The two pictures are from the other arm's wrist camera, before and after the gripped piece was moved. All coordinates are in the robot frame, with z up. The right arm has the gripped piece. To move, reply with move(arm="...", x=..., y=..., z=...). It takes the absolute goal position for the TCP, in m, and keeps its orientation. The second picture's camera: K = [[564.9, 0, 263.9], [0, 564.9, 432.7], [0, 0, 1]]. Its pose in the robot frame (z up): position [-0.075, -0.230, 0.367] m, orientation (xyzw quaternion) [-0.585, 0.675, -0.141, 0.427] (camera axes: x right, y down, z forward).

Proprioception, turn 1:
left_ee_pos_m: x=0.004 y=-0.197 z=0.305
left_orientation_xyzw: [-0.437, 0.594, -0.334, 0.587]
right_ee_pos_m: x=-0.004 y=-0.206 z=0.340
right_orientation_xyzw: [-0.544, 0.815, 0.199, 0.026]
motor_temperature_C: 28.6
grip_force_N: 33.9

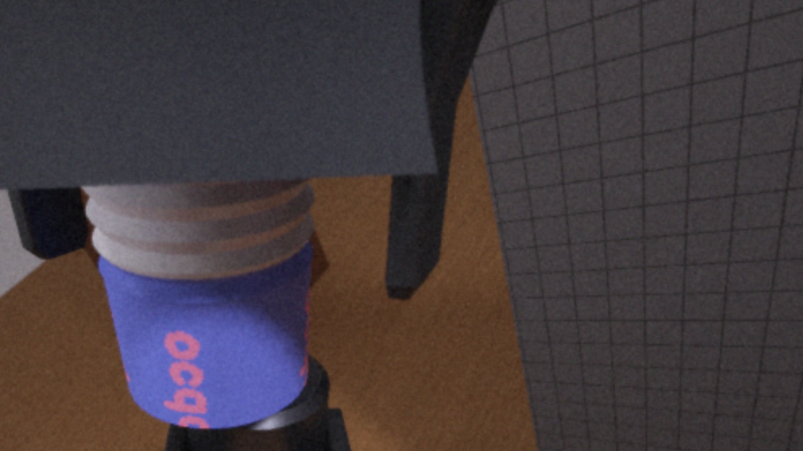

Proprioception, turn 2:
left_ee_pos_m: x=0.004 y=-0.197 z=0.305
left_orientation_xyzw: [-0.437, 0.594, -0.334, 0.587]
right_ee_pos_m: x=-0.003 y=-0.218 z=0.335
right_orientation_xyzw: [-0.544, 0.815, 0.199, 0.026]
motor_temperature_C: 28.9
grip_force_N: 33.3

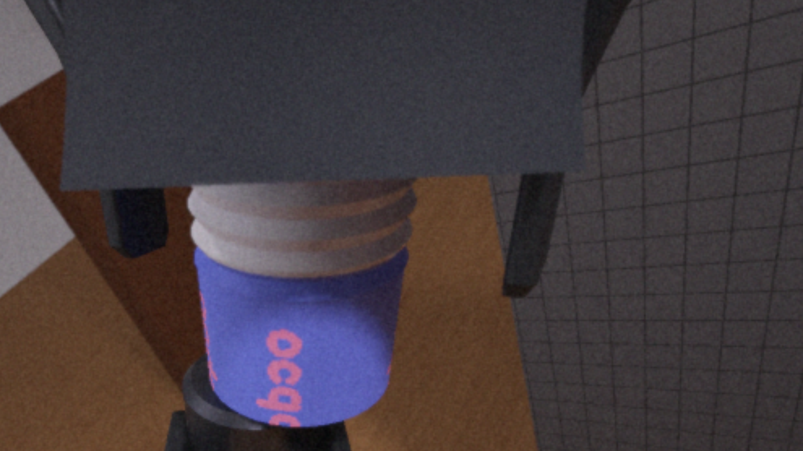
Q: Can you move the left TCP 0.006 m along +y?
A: move(arm="left", x=0.004, y=-0.191, z=0.305)
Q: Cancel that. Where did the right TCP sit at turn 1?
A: x=-0.004 y=-0.206 z=0.340
